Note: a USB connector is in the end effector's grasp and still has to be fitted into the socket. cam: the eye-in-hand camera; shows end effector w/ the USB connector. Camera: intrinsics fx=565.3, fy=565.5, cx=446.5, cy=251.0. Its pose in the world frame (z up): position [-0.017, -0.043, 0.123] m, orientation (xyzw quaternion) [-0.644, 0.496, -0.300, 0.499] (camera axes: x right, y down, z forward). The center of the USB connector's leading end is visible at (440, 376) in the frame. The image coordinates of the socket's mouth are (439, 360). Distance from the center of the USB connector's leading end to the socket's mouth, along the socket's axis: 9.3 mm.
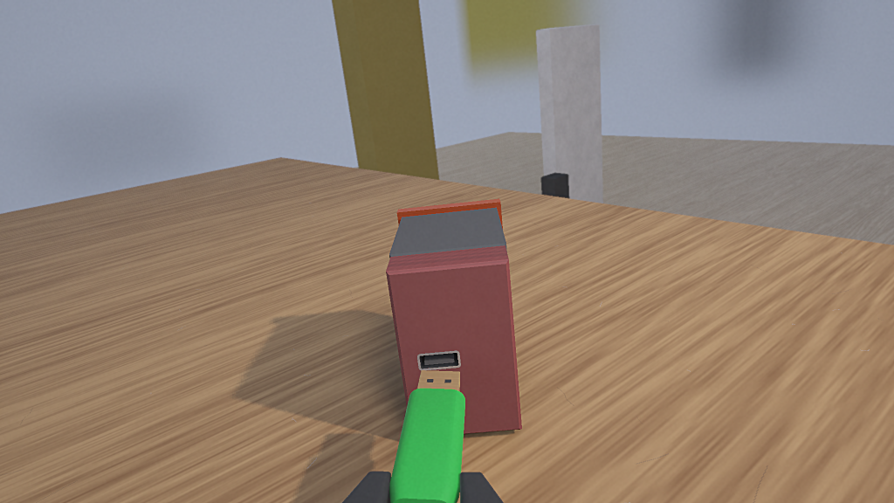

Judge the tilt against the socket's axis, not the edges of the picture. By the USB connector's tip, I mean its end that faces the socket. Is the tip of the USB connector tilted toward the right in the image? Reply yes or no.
yes

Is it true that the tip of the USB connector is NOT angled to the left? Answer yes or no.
yes

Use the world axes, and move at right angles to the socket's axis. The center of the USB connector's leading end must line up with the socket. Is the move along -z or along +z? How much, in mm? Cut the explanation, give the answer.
0.3 mm +z

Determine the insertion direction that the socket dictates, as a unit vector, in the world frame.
[0.95, 0.32, 0.00]

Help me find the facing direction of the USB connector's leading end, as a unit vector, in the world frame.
[0.96, 0.26, 0.01]

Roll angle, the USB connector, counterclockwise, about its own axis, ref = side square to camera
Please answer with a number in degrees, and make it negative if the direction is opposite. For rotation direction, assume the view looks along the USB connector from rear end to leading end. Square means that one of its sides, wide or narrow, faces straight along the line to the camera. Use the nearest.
7.6

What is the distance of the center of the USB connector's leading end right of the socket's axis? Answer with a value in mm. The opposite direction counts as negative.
0.7

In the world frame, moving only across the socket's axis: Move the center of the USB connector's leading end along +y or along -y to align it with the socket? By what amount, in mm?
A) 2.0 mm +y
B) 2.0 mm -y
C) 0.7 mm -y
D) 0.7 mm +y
D

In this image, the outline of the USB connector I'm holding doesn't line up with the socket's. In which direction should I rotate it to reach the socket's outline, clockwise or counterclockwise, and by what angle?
Counterclockwise, 6.0°.
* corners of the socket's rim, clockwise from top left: (419, 355), (457, 352), (458, 365), (421, 368)
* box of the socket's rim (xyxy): [419, 352, 458, 368]
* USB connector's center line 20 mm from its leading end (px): (434, 417)
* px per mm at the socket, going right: 3.1
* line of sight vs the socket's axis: 29.9°
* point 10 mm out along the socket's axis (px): (438, 377)
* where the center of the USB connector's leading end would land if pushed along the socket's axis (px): (441, 361)
